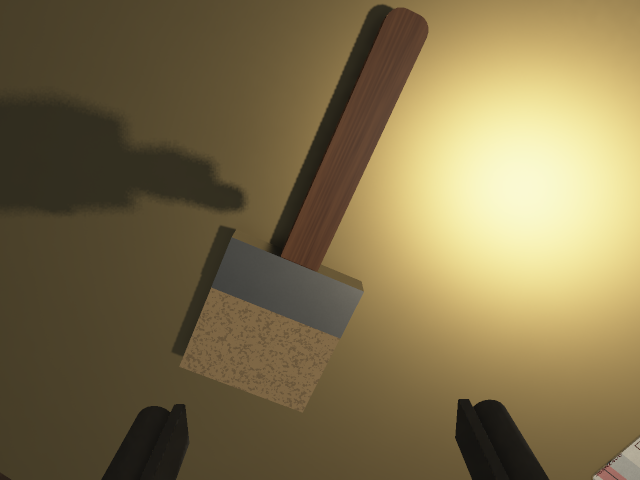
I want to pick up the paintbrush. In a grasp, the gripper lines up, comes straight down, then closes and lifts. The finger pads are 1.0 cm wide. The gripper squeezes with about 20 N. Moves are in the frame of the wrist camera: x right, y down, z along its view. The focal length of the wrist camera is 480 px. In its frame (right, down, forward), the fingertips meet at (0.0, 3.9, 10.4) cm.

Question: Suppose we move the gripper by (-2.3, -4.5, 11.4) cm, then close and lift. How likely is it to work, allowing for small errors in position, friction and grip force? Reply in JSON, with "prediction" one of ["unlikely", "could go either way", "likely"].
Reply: {"prediction": "could go either way"}
